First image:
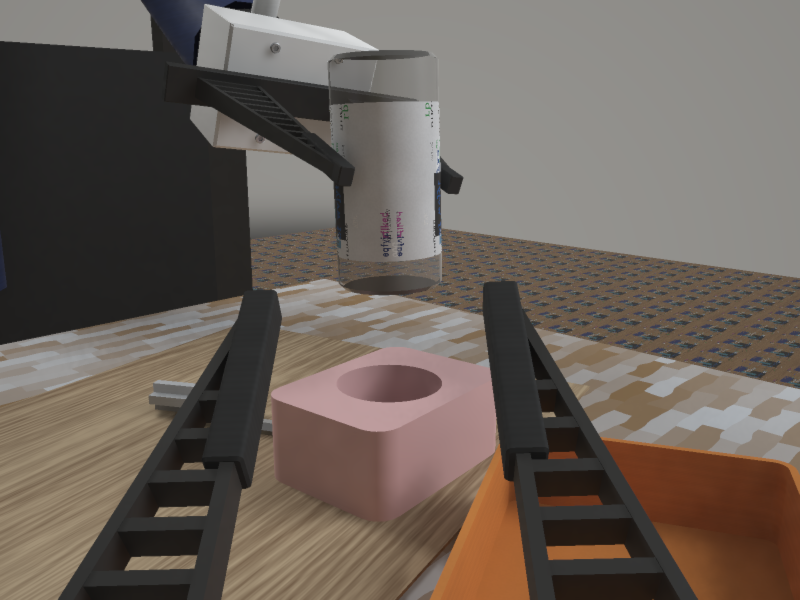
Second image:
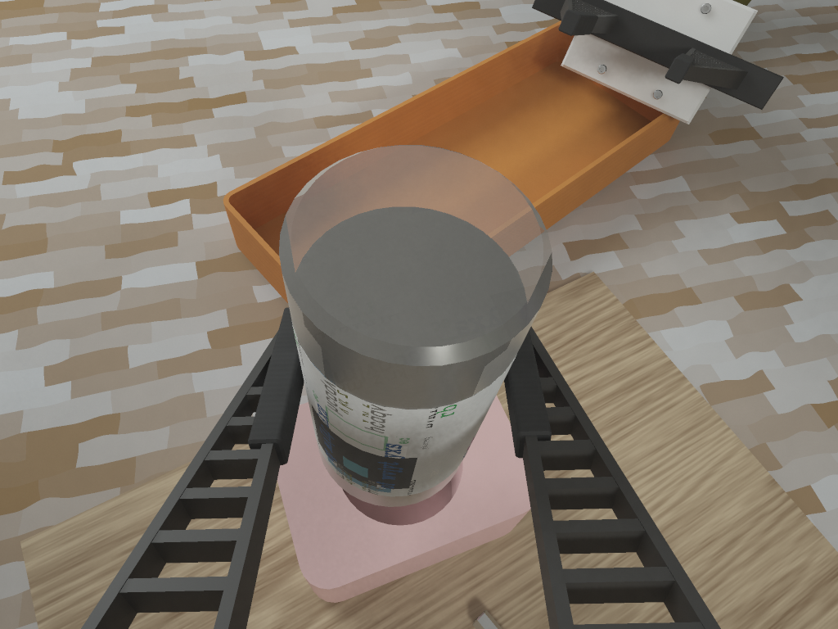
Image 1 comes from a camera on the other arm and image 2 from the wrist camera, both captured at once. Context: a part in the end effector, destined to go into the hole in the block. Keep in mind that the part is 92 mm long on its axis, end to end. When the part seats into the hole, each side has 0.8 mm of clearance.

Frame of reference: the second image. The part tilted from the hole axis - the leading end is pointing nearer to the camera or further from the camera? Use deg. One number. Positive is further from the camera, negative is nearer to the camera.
1.7
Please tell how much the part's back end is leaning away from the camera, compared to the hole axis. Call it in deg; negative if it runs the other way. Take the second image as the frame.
-1.7
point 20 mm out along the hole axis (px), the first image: [389, 337]
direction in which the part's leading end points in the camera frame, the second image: [-0.08, 0.51, 0.86]
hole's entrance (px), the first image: [389, 382]
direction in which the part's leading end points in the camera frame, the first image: [0.03, 0.97, 0.23]
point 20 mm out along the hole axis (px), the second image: [402, 440]
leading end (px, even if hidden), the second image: [392, 431]
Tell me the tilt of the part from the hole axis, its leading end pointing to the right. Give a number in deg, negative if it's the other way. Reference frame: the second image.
-1.2
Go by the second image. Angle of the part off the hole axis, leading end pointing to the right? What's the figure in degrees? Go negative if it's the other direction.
-1.2
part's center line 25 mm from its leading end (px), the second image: [396, 399]
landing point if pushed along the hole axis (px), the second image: [389, 474]
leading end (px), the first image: [390, 284]
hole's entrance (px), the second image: [400, 459]
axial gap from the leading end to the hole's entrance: 41.3 mm
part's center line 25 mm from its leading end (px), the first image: [388, 225]
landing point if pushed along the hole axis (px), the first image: [390, 376]
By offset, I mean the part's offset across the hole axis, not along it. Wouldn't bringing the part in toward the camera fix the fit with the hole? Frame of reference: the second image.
No
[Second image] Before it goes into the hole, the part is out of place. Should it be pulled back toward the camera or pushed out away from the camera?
Pushed out
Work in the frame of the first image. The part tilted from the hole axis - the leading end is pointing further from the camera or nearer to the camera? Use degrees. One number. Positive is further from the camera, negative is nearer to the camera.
-1.0
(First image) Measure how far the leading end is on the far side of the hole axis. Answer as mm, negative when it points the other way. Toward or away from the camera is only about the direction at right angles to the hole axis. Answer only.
6.5
